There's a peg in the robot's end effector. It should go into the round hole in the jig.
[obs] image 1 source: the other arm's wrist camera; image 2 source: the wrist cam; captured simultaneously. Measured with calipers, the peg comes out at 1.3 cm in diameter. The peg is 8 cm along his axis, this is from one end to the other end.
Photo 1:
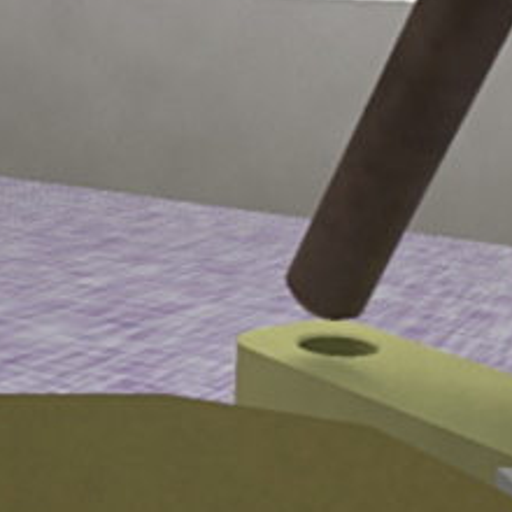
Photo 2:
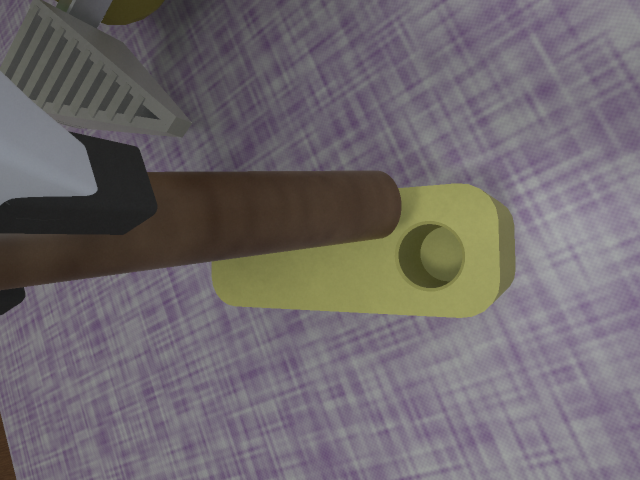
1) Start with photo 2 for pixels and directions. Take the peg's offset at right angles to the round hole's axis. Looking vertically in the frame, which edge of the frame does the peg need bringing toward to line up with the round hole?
The bottom edge
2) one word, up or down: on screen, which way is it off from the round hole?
up
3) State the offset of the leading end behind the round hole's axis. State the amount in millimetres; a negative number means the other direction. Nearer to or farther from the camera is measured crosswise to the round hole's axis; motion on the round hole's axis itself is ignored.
+7.1
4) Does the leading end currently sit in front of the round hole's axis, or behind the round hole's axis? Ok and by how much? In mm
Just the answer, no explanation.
Behind, 7.1 mm
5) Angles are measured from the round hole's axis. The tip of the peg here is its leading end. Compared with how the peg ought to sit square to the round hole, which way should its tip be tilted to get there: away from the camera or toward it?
Away from the camera
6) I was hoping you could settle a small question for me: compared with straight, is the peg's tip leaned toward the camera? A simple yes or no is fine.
Yes
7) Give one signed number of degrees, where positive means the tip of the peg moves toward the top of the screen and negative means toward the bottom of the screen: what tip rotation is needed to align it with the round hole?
-7
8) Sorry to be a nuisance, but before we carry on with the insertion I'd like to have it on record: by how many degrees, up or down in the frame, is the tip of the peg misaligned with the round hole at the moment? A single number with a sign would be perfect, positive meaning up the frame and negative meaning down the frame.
+7°
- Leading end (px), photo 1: [320, 302]
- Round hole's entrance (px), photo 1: [338, 343]
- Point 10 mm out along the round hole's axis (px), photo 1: [342, 284]
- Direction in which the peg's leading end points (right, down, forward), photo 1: [-0.41, 0.81, 0.43]
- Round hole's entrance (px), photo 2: [428, 256]
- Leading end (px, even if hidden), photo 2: [382, 204]
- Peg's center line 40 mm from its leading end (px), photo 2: [180, 218]
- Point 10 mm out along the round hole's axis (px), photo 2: [415, 257]
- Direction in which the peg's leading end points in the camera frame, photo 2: [0.79, -0.10, 0.61]
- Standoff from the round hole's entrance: 9.7 mm
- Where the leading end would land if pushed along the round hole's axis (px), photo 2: [398, 207]
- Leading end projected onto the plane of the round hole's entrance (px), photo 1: [316, 363]
